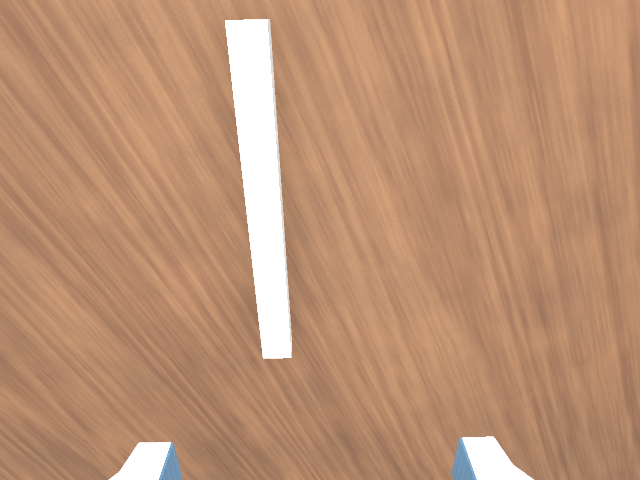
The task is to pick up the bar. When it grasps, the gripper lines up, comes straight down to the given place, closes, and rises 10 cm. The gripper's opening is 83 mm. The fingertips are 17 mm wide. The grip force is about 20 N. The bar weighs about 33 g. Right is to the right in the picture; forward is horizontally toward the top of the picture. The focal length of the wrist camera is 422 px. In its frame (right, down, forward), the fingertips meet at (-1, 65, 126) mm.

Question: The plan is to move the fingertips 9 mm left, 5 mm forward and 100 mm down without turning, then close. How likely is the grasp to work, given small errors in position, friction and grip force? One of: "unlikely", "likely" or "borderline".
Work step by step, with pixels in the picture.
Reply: Open fingertips: (215, 270) and (380, 268)
Their height above the table: 20 mm
Way in: clear.
Between the pads: nothing. They close 8 mm short of it.
Answer: unlikely
